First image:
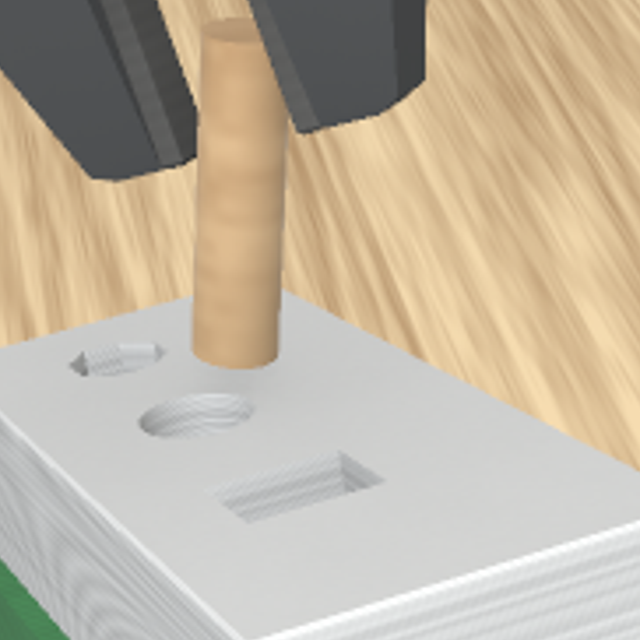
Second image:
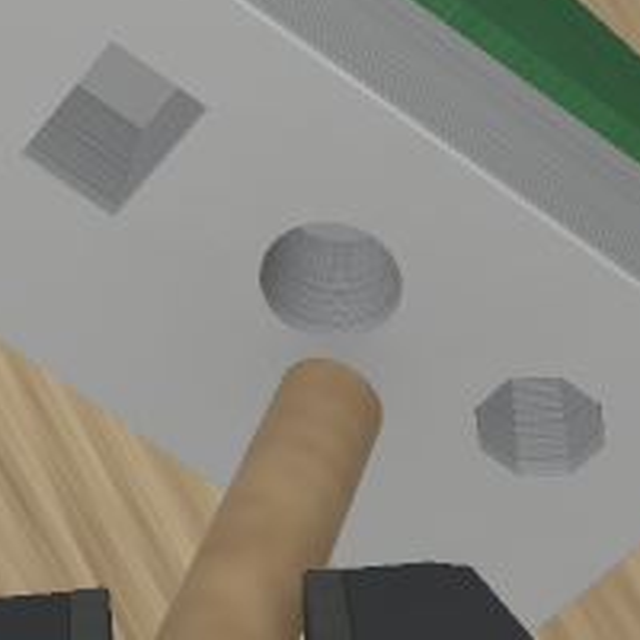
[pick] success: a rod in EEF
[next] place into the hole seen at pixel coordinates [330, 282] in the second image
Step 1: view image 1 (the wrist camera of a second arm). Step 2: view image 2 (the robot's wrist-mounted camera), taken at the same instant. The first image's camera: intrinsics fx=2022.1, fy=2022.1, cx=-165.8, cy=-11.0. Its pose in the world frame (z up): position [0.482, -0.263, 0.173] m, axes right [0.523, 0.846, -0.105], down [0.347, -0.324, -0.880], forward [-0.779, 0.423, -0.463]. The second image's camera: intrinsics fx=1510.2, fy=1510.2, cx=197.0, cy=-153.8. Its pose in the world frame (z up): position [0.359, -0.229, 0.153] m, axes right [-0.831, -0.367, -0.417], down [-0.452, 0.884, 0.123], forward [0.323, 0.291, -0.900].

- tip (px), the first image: (234, 349)
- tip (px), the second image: (330, 403)
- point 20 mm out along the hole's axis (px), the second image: (310, 487)
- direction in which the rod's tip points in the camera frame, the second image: [0.36, -0.34, 0.87]
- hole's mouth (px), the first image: (196, 415)
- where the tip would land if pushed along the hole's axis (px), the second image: (332, 376)
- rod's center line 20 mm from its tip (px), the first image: (242, 144)
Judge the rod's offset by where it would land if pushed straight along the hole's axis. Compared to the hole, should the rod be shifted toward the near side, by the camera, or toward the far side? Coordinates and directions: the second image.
Toward the near side, 8.4 mm.
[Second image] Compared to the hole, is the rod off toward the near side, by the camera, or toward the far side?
Toward the far side, 8.4 mm.
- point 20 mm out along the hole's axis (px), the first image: (156, 198)
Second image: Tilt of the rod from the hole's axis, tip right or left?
right
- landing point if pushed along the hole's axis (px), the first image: (240, 379)
